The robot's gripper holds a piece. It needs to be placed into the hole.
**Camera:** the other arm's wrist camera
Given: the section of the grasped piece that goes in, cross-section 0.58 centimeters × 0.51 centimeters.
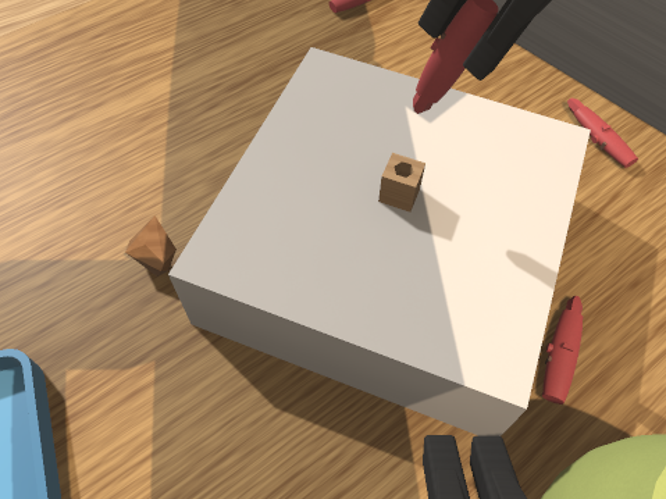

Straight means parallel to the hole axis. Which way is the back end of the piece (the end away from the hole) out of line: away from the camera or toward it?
Toward it
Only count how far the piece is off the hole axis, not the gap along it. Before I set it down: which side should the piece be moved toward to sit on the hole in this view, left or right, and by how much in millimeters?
Left, 0.8 millimeters
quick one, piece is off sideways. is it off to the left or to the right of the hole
to the right
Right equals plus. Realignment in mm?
-0.8 mm
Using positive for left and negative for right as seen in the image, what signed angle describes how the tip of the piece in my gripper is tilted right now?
15.7°
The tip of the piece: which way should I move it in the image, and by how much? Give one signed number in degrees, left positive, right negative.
-15.7°
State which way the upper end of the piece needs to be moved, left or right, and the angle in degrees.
Left, 15.7 degrees
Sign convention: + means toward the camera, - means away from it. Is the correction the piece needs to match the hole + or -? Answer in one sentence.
The correction is +.
